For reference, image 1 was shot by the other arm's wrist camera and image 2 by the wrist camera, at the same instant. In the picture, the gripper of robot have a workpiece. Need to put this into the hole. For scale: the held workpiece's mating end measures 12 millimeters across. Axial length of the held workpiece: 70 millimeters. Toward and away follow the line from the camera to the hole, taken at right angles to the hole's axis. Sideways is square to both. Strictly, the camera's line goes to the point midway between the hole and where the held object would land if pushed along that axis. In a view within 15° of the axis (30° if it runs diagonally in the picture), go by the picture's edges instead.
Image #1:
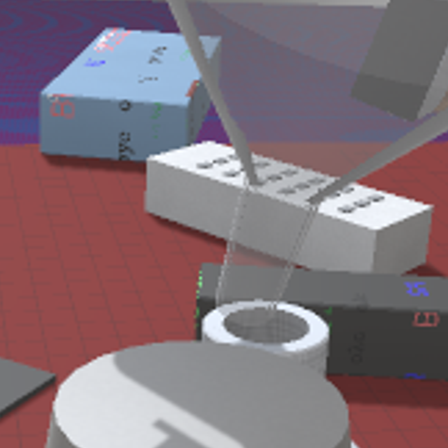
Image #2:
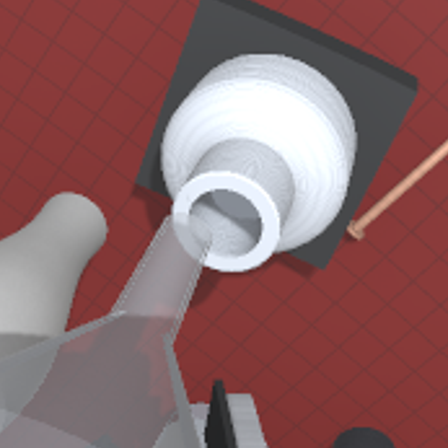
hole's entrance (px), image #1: [266, 325]
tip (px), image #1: [244, 305]
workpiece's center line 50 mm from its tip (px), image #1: [336, 27]
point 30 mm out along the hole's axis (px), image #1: [279, 148]
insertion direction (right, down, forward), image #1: [-0.07, 0.90, 0.44]
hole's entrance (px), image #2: [224, 224]
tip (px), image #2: [188, 231]
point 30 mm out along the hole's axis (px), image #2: [183, 304]
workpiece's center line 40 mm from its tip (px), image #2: [103, 406]
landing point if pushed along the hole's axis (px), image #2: [195, 219]
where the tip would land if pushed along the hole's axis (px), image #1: [242, 334]

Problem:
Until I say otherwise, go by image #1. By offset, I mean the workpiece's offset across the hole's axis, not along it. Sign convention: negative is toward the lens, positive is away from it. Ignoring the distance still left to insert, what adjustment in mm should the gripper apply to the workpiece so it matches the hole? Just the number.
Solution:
4

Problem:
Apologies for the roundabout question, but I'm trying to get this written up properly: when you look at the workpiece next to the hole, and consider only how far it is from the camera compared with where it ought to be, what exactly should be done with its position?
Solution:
Move it farther from the camera

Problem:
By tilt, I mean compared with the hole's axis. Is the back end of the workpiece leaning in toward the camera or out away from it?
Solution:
toward

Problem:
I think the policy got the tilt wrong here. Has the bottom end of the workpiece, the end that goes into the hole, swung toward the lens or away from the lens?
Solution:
away

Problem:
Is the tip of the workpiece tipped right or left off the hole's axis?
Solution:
left

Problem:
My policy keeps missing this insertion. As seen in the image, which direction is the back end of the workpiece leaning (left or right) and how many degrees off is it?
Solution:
Right, 11.4 degrees
